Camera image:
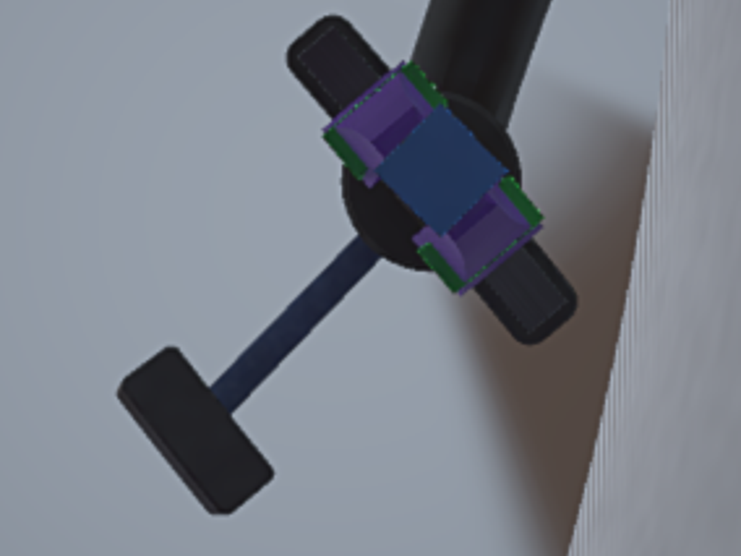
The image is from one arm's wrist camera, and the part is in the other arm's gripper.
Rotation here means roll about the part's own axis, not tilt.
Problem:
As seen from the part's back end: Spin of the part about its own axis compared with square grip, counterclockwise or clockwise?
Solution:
Clockwise

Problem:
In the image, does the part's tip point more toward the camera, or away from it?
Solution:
Toward

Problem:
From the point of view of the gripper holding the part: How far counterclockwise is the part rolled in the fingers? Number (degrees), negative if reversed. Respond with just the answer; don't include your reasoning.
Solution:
-5
